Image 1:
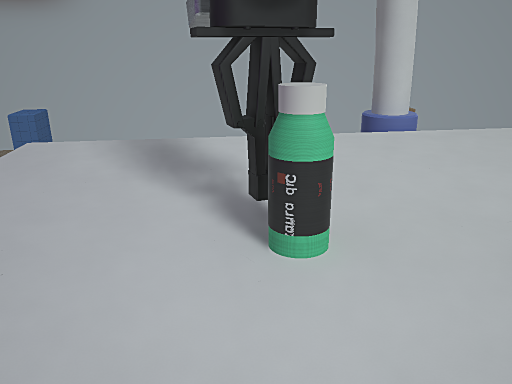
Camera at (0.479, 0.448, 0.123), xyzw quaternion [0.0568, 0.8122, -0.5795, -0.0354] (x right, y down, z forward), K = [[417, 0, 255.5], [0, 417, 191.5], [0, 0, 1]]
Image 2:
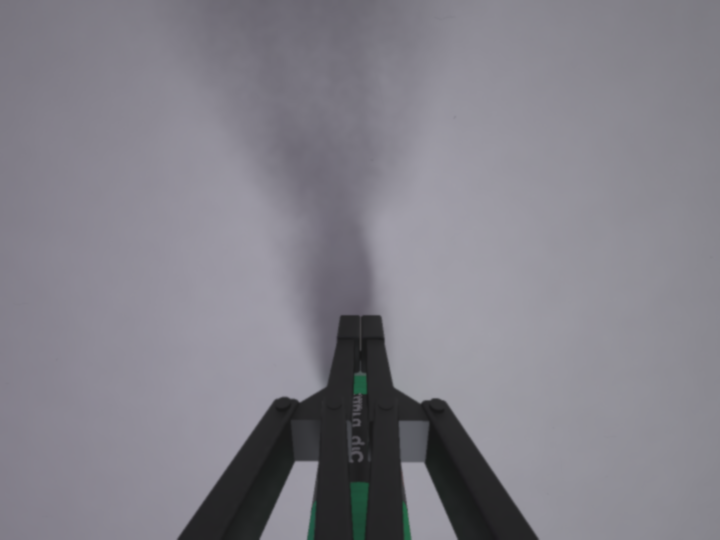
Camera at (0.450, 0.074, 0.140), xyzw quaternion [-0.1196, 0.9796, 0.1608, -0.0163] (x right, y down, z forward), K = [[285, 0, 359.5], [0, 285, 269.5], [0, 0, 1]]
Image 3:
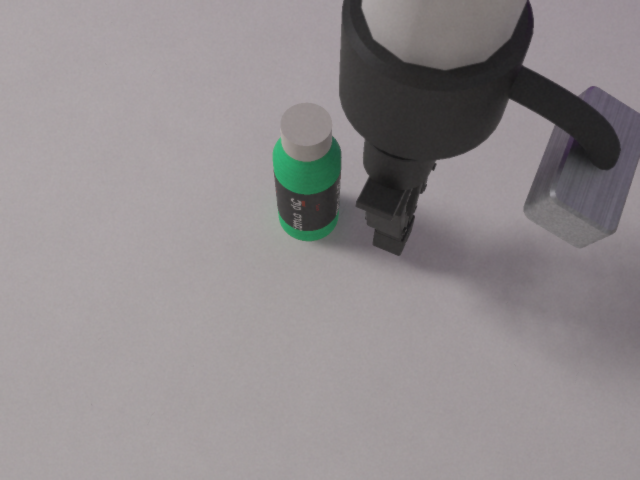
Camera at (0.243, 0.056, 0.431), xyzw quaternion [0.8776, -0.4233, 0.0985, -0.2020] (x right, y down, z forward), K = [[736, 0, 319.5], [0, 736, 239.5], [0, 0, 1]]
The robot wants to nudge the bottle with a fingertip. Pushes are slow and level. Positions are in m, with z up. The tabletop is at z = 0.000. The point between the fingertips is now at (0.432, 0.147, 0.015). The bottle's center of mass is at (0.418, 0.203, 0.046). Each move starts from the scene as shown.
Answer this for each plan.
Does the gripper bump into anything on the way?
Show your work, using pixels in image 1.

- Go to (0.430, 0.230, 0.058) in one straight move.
Path of the gripper's tip: (264, 195) to (291, 172)
Height above the table: 0.015 m to 0.058 m
After 0.033 m, a finger hits the bottle at (286, 131).
Answer: Yes.

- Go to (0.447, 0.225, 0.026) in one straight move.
Path of the gripper's tip: (264, 195) to (259, 223)
Height above the table: 0.015 m to 0.026 m
After 0.031 m, a finger hits the bottle at (286, 131).
Answer: Yes.
